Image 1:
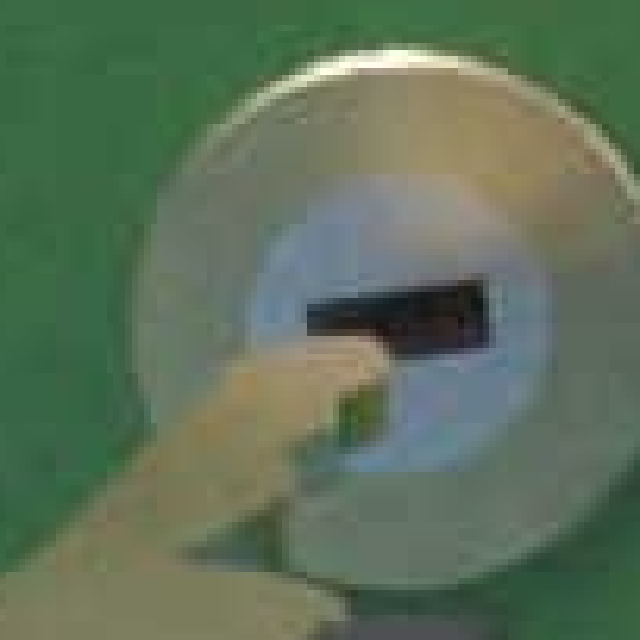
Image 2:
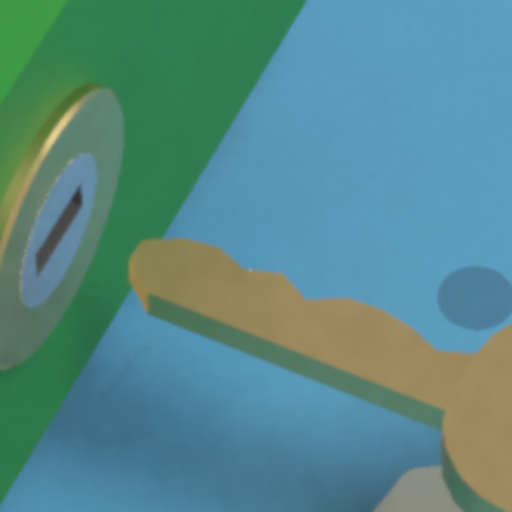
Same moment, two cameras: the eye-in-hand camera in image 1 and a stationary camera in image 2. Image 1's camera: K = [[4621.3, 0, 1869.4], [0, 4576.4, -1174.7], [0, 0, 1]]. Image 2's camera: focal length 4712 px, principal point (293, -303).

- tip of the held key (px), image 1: (343, 365)
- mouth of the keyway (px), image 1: (399, 325)
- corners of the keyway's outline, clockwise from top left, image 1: (304, 303), (484, 276), (495, 347), (314, 375)
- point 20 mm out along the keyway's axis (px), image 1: (259, 478)
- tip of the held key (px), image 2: (135, 259)
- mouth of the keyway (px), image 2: (58, 230)
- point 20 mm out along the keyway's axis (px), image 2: (278, 317)
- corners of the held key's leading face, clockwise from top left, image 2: (142, 240), (141, 261), (128, 279), (129, 258)
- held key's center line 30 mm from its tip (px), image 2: (471, 392)
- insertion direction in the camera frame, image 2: [-0.90, -0.32, 0.29]
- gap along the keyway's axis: 7.2 mm
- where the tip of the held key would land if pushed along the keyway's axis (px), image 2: (56, 228)
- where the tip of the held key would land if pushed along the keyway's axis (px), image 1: (391, 314)
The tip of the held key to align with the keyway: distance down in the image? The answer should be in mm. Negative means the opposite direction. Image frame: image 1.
0.5
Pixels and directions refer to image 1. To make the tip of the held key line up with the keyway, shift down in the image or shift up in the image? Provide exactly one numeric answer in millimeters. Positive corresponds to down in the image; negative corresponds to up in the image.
0.5
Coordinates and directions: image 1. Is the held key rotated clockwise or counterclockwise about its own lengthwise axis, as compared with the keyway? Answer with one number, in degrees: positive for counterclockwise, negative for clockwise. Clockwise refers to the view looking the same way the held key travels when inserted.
-7
